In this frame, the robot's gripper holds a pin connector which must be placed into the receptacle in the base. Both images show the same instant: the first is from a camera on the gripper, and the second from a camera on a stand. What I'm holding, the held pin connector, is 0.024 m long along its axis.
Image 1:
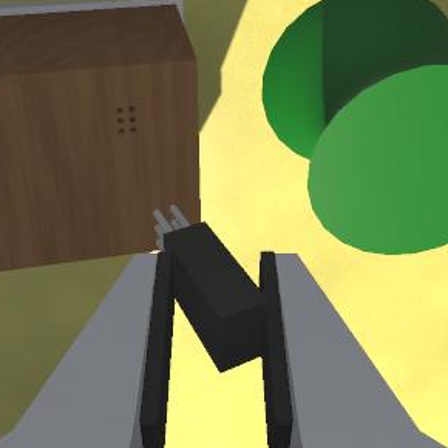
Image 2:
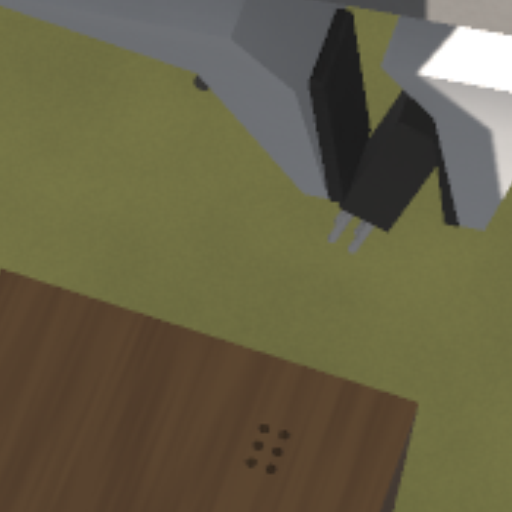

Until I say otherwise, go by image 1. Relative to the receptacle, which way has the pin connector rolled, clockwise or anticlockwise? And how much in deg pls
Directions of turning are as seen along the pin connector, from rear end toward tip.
0 degrees
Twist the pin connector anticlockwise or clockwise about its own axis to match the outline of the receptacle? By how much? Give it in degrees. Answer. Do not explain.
0 degrees
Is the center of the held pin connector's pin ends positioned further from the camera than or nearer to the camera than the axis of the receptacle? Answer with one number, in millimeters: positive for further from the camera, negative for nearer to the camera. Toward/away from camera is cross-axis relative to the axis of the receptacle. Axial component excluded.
-5.8
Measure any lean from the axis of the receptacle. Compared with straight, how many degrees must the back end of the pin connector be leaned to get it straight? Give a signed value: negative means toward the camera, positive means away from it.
+4°
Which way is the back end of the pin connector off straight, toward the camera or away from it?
Toward the camera, by 4°.
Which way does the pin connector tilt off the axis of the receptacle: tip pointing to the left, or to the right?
Left
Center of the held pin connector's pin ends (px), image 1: (165, 224)
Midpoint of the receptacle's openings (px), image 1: (126, 120)
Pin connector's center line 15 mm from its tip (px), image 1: (209, 287)
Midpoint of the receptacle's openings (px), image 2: (267, 448)
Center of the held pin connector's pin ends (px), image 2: (348, 227)
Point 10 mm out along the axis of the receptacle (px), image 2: (274, 406)
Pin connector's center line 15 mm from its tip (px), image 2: (400, 154)
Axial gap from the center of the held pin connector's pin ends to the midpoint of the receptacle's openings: 41.8 mm
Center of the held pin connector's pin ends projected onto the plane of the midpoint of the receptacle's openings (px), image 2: (313, 417)
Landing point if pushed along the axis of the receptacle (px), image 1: (143, 93)
